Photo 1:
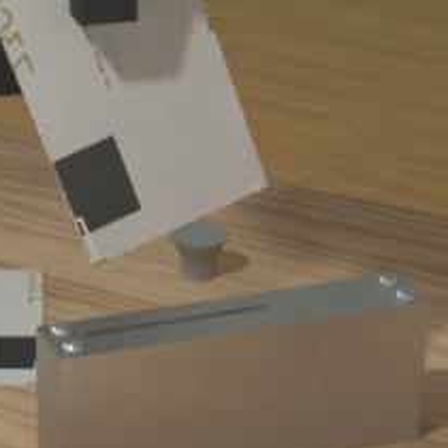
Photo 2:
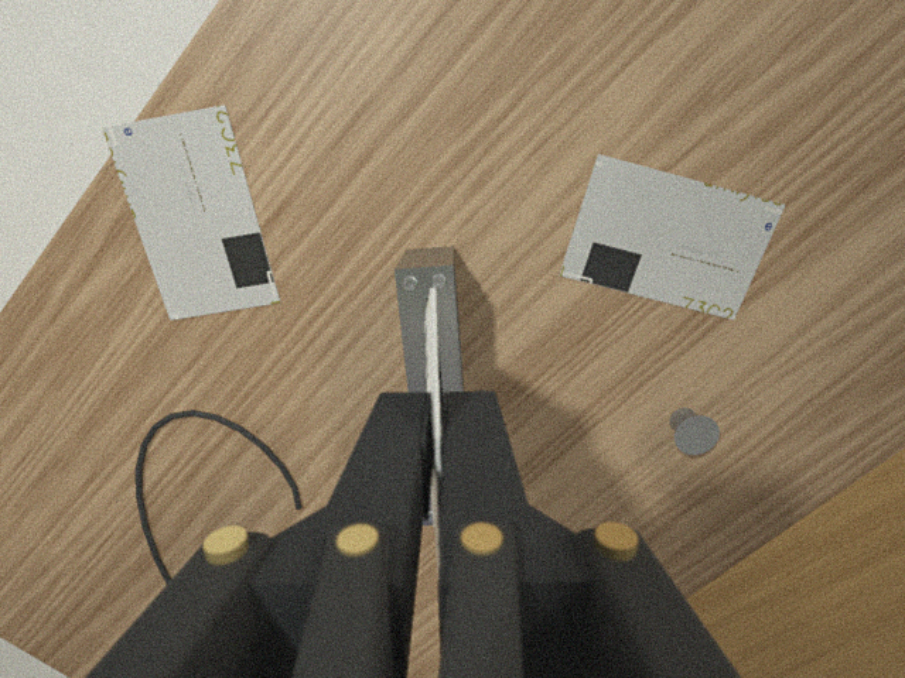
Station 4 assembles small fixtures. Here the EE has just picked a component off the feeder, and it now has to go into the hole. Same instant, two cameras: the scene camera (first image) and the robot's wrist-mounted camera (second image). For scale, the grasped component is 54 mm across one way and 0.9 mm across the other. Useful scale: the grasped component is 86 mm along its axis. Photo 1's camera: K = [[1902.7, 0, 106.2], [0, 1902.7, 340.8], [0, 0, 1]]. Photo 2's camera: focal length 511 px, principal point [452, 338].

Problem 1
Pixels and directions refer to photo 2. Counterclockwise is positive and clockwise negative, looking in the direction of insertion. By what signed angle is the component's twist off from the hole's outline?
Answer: -3.0°

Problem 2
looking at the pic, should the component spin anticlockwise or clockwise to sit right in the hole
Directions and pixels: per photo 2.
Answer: anticlockwise

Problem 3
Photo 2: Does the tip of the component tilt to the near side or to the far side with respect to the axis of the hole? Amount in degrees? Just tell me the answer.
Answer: 20.3° to the far side

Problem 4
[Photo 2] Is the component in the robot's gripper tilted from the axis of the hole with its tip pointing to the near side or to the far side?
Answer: Far side

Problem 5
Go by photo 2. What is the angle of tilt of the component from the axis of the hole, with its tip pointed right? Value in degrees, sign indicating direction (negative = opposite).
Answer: -1.9

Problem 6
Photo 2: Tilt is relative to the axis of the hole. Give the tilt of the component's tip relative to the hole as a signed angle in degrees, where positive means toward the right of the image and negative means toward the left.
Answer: -1.9°
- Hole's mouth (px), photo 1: [179, 320]
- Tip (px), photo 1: [181, 226]
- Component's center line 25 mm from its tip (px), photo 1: [151, 147]
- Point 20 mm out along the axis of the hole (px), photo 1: [181, 256]
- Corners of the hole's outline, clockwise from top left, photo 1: [84, 332], [266, 304], [271, 308], [88, 336]
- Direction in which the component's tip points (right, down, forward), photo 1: [0.34, 0.83, 0.45]
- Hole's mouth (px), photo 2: [436, 367]
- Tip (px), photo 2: [428, 398]
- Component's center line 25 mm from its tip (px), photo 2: [430, 407]
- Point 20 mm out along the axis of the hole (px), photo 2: [434, 388]
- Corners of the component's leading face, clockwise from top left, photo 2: [424, 322], [427, 322], [432, 475], [429, 475]
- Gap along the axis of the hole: 30.0 mm
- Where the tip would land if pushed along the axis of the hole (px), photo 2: [432, 365]
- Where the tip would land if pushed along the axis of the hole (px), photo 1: [178, 322]

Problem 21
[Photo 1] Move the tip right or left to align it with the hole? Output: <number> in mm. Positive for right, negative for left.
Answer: 0.3

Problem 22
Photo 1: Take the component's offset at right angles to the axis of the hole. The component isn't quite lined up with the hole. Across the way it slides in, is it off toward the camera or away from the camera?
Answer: toward

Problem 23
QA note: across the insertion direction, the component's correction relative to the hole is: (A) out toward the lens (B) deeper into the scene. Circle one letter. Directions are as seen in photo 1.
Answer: B
